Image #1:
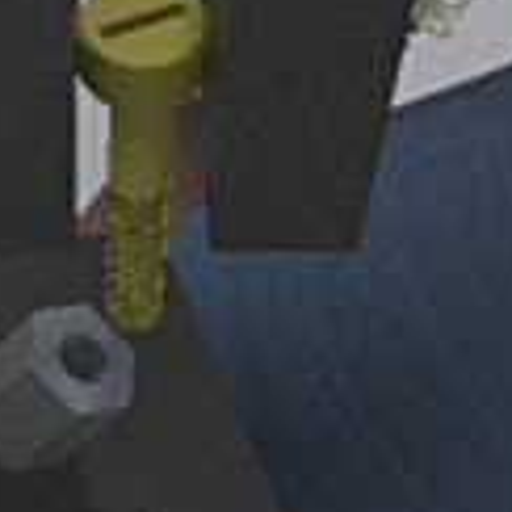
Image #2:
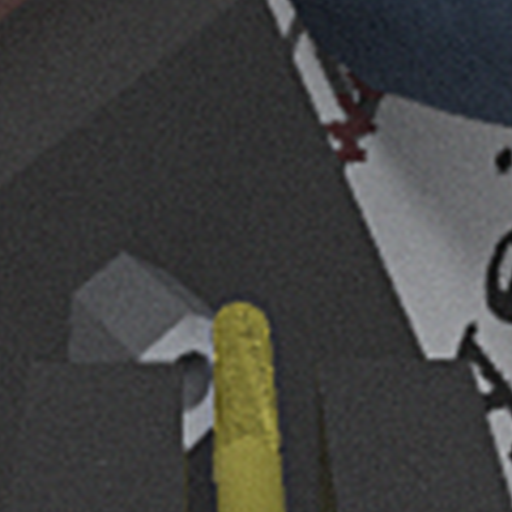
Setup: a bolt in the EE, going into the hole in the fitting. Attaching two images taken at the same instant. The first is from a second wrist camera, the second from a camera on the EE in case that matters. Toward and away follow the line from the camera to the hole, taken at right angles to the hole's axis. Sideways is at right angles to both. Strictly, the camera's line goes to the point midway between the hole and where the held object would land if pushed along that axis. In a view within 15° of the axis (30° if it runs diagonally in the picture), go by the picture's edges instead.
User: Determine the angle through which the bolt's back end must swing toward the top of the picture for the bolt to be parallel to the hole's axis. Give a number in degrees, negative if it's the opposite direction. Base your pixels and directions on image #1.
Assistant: -23
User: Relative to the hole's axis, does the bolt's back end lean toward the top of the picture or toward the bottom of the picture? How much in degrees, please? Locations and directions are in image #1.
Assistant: up, 23 degrees
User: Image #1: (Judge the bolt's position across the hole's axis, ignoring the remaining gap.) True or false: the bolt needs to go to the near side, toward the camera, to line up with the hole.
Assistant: True
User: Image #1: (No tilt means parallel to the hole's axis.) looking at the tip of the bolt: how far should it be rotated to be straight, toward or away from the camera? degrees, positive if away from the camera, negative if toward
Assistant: -20°
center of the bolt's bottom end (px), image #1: (134, 307)
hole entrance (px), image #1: (82, 358)
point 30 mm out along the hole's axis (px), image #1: (283, 175)
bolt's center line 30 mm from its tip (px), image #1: (141, 83)
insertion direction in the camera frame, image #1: [-0.51, 0.43, 0.75]
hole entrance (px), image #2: (187, 381)
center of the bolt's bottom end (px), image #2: (240, 330)
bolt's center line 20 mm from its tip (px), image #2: (249, 478)
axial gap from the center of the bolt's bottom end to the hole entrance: 3.0 mm
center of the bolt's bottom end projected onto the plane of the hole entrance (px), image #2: (221, 314)
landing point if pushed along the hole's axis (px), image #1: (117, 323)
